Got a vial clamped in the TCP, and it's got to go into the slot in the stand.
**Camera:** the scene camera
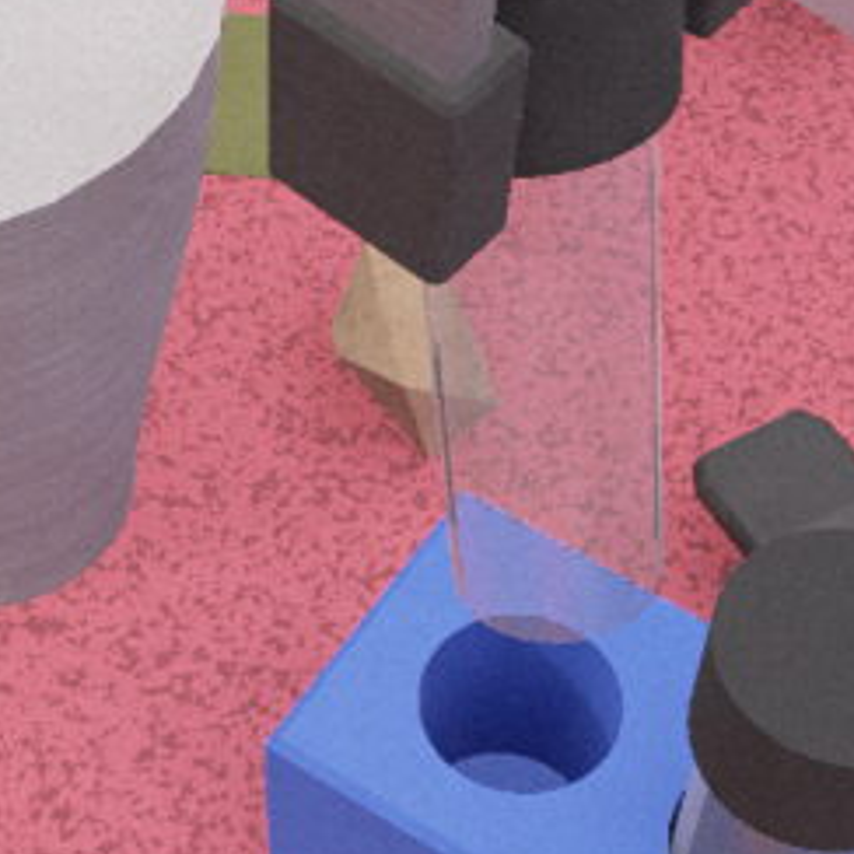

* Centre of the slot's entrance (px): (520, 701)
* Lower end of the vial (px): (557, 572)
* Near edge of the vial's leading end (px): (545, 642)
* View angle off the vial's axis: 43 deg
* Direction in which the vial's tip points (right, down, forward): [0.11, 0.72, 0.69]
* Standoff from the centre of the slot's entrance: 21 mm
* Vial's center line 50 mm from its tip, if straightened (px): (623, 144)
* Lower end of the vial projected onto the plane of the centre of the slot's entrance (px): (538, 700)
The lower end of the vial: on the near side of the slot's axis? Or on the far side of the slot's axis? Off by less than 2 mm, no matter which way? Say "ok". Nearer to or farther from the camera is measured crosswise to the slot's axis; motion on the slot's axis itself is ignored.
ok
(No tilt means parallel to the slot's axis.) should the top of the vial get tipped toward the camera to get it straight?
yes
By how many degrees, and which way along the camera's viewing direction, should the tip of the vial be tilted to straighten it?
10° away from the camera
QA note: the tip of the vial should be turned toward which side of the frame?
Left
